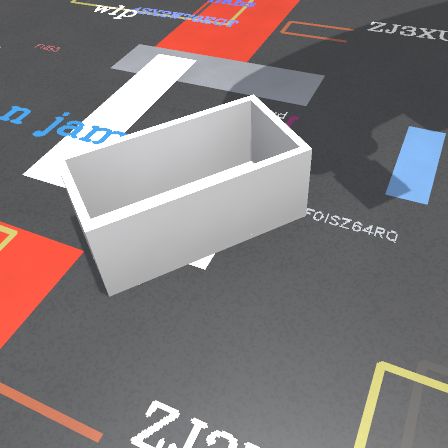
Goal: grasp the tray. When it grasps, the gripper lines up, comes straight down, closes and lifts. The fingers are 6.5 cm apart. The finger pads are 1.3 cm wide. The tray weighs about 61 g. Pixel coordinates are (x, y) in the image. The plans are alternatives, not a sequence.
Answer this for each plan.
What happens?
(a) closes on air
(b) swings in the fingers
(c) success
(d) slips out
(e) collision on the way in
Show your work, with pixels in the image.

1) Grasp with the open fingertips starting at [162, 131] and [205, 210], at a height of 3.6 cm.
Way in: clear.
The fingers overlap it by 0.7 cm from their tips.
Width at the pads: 5.5 cm
Once gripped, the pads press on it about 5° from head-on.
Weight: about 61 g
Center of mass: [187, 194], 0.1 cm horizontally from the middle of where it's gripped
The pads can hold that.
Answer: c

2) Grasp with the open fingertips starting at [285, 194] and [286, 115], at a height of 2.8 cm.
Way in: clear.
The fingers overlap it by 1.5 cm from their tips.
They meet a corner or a slope.
That's too steep for friction to hold.
Answer: d

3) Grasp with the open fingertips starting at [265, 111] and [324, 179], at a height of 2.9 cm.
Way in: clear.
The fingers overlap it by 1.4 cm from their tips.
They meet a corner or a slope.
That's too steep for friction to hold.
Answer: d

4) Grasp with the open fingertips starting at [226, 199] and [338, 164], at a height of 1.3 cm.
Way in: clear.
The fingers overlap it by 3.0 cm from their tips.
Width at the pads: 0.4 cm
Once gripped, the pads press on it head-on.
Weight: about 61 g
Center of mass: [187, 194], 5.3 cm horizontally from the middle of where it's gripped
The pads can hold that.
Answer: c

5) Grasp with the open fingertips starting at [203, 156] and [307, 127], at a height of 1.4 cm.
Way in: a finger hits the tray at [183, 122].
Answer: e

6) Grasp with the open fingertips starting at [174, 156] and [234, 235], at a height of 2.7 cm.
Way in: a finger hits the tray at [177, 124].
Answer: e
